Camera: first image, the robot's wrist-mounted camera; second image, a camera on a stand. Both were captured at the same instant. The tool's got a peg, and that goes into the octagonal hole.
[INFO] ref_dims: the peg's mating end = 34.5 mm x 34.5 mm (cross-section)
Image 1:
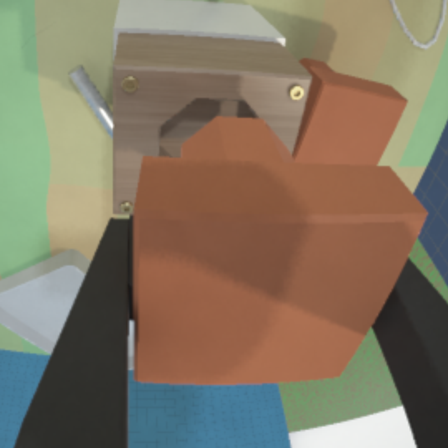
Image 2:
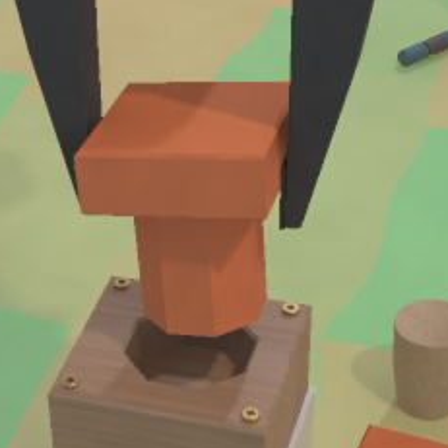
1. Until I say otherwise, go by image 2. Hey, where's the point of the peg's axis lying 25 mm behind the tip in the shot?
(199, 232)

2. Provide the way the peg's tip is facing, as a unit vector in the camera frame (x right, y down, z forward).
[0.17, 0.86, 0.48]

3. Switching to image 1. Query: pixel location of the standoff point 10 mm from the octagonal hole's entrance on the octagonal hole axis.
(217, 166)

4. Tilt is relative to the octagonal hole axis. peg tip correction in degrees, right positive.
-3

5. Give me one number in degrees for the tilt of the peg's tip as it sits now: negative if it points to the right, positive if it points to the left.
-3°

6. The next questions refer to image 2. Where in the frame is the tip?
(205, 305)

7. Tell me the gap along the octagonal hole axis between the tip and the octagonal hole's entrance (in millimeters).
14.0

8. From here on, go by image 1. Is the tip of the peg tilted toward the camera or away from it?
away

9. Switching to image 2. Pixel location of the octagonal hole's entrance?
(189, 344)

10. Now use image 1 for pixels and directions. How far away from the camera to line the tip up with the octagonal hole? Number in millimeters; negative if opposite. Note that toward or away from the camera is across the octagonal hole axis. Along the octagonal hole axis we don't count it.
0.7

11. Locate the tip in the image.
(233, 167)

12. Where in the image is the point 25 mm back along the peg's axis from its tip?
(244, 213)

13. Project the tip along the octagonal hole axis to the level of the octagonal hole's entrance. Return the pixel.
(225, 143)

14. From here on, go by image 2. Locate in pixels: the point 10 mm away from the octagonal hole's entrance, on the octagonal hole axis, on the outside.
(189, 319)

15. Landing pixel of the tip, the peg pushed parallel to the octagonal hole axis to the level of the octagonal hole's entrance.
(205, 341)

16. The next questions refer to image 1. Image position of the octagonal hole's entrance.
(212, 149)
